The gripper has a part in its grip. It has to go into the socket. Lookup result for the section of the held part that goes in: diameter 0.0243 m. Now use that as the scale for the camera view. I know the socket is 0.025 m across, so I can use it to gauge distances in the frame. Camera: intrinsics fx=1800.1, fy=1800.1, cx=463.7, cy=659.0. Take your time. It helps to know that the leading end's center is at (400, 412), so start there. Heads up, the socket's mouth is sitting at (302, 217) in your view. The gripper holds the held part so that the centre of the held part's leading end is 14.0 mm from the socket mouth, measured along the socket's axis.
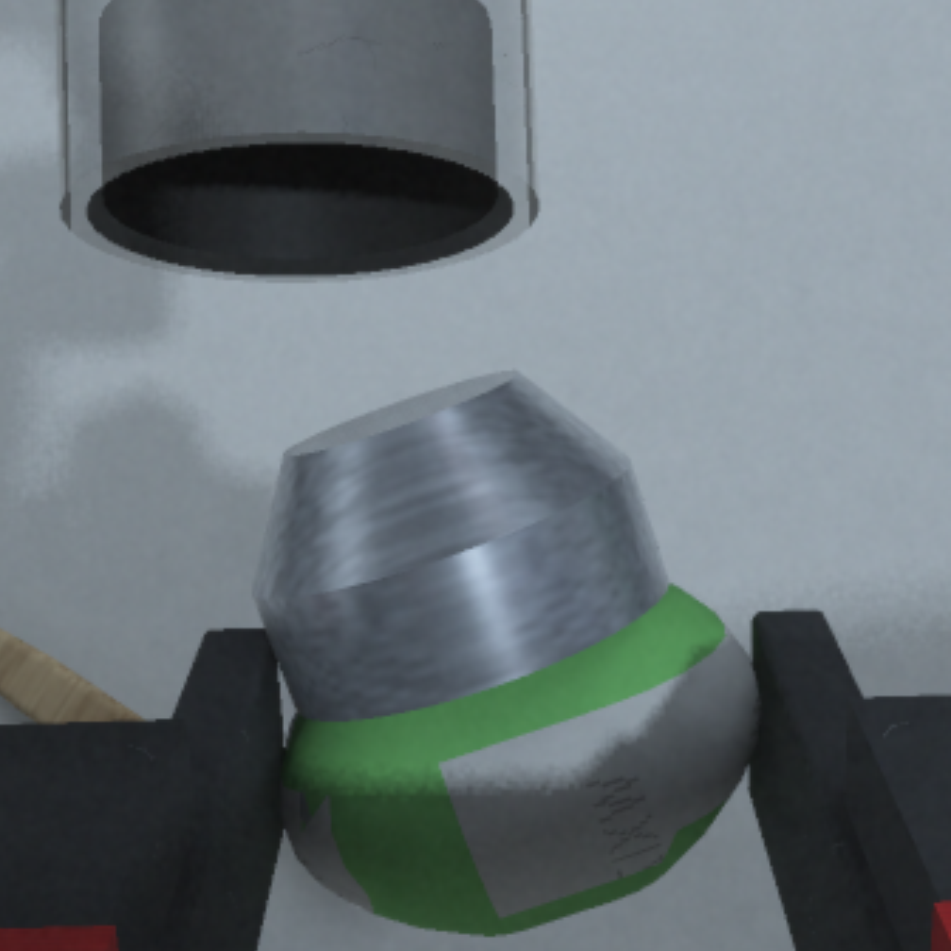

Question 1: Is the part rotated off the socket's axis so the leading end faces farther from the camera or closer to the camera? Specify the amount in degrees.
16.8° closer
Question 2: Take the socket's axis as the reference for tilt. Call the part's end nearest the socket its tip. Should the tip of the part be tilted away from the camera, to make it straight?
Yes
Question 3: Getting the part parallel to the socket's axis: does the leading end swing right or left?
Right
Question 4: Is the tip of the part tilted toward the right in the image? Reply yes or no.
no
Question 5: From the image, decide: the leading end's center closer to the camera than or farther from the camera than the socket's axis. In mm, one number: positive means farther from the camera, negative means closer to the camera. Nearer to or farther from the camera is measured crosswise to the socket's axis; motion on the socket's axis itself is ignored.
-6.3
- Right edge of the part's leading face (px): (518, 370)
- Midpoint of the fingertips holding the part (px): (515, 706)
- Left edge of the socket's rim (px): (104, 220)
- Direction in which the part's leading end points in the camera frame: [-0.33, -0.92, -0.23]
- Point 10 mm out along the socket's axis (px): (307, 372)
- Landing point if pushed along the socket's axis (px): (393, 183)
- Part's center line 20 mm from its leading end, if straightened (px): (412, 747)
